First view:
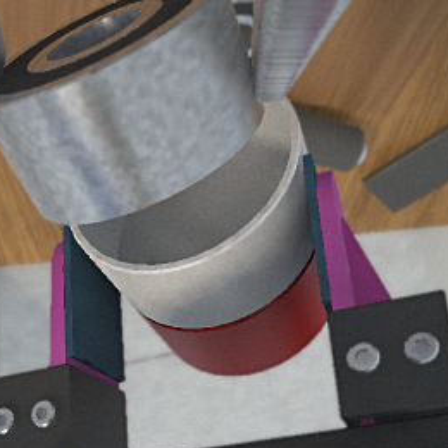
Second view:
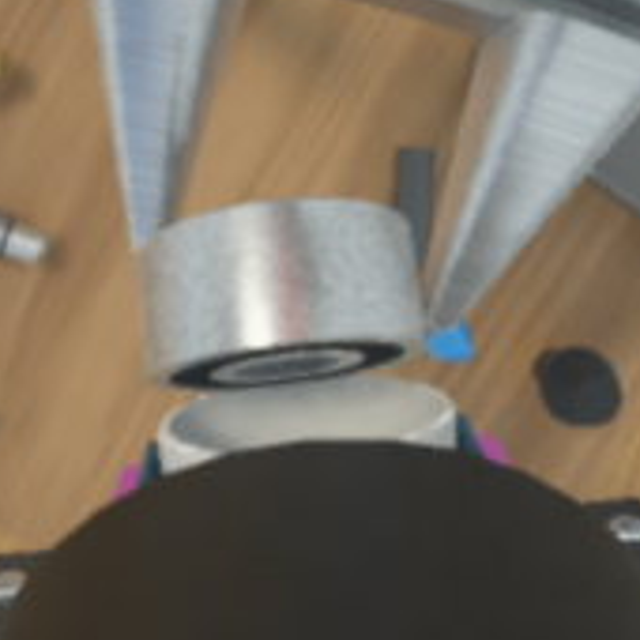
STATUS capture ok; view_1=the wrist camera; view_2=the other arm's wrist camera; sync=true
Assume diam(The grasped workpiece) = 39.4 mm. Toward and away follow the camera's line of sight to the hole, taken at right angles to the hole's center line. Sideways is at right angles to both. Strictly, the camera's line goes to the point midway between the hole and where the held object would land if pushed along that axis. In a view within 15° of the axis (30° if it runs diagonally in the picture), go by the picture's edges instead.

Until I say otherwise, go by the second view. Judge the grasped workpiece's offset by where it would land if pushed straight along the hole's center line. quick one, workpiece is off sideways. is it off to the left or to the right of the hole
to the left
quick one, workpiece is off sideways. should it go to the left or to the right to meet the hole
to the right
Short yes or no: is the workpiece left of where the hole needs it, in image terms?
Yes
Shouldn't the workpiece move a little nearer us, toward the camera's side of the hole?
No
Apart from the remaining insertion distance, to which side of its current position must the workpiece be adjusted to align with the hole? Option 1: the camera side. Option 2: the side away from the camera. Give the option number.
2
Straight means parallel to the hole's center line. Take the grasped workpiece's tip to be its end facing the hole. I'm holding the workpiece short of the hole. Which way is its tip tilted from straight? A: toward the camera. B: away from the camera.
A
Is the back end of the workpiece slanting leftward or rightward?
It slants leftward.
